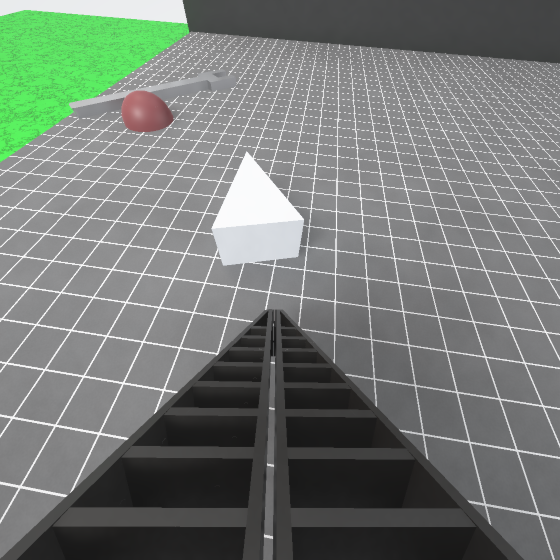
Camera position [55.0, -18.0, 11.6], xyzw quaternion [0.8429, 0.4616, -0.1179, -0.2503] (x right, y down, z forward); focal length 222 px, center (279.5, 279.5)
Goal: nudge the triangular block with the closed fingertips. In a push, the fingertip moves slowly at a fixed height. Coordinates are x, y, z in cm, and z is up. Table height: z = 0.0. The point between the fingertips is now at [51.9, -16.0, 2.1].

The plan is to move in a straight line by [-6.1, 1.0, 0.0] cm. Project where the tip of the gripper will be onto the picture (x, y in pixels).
[232, 229]

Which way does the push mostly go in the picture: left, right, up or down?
up

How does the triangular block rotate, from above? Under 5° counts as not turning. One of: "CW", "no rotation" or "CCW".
CW
